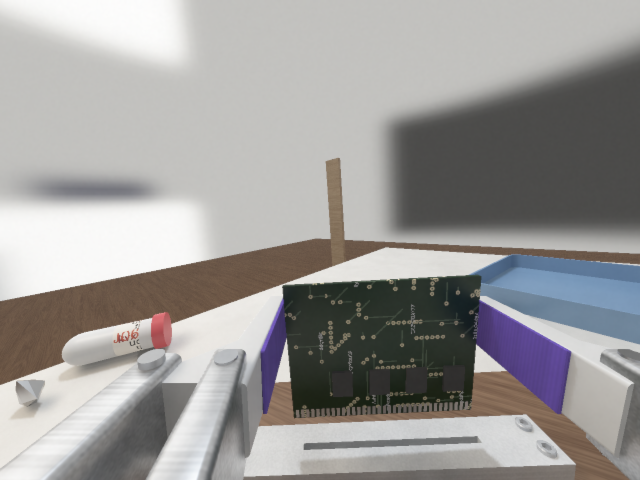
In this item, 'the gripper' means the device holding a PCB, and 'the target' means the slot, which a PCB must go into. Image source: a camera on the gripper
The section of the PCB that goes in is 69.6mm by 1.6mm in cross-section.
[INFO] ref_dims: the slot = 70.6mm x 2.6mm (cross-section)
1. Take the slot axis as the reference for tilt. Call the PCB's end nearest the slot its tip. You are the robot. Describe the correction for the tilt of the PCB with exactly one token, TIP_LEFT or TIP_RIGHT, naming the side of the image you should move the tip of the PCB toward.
TIP_RIGHT

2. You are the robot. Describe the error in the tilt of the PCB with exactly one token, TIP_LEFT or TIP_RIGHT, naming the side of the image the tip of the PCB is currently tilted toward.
TIP_LEFT

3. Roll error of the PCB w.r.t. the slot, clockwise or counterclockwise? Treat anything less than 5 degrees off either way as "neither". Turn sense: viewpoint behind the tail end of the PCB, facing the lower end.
neither

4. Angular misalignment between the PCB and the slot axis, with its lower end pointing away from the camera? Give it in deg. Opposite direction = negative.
2
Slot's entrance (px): (390, 443)
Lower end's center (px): (381, 412)
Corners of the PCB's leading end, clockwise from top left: (297, 414), (464, 406), (467, 410), (297, 418)
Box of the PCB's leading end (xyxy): [297, 406, 467, 418]
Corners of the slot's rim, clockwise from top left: (304, 443), (476, 436), (480, 442), (304, 449)
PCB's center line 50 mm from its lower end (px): (380, 294)
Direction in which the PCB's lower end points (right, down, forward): [0.05, 0.98, 0.18]
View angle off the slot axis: 40 degrees
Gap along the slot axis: 13.9 mm
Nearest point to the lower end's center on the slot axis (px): (389, 412)
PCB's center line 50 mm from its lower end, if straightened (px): (377, 291)
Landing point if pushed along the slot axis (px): (382, 442)
